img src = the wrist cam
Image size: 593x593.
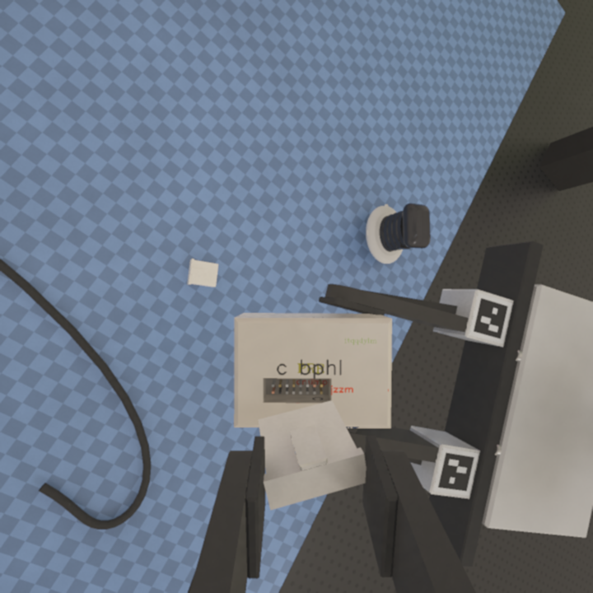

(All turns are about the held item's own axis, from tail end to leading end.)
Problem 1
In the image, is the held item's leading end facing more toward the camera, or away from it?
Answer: away
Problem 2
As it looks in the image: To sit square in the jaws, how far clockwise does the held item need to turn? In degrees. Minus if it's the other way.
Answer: 11
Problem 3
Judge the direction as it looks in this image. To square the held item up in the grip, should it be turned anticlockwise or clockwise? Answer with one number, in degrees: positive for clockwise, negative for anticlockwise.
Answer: 11
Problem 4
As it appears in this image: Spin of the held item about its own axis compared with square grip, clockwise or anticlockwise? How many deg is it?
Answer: anticlockwise, 11 deg
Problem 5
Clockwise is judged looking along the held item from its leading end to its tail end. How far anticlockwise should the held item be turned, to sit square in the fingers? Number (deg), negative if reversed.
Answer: 11
